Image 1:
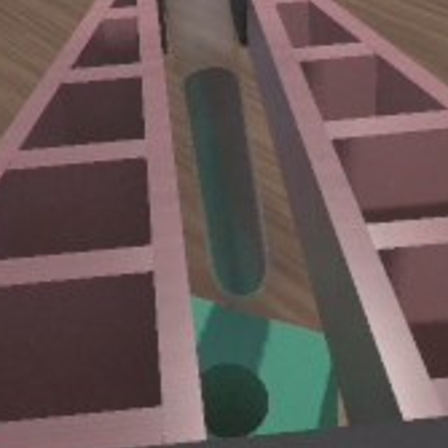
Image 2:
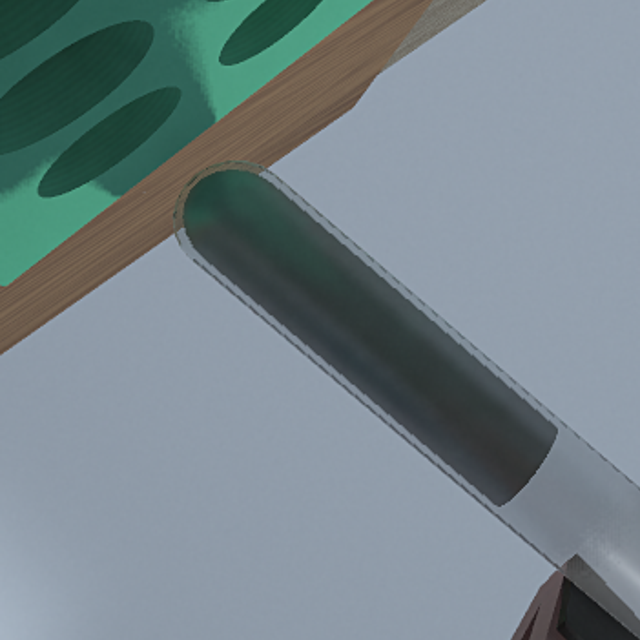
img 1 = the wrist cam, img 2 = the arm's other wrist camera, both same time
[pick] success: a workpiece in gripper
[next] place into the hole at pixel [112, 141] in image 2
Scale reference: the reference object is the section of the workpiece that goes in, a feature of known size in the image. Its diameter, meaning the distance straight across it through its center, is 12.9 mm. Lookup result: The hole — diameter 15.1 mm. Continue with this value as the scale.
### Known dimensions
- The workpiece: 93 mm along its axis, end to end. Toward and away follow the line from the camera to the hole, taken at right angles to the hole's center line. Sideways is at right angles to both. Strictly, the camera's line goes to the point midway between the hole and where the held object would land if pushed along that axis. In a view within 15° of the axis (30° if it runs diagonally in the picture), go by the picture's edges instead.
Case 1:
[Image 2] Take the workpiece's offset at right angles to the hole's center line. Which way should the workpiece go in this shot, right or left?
It should go left.
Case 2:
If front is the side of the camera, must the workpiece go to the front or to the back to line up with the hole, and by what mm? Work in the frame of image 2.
To the front, 22 mm.
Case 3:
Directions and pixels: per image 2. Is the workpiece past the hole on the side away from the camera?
Yes
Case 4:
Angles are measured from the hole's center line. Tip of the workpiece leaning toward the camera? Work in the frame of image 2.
Yes
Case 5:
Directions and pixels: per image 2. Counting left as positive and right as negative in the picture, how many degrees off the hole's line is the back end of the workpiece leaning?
-6°
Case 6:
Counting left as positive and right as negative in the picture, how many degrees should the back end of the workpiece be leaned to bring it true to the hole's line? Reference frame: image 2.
6°
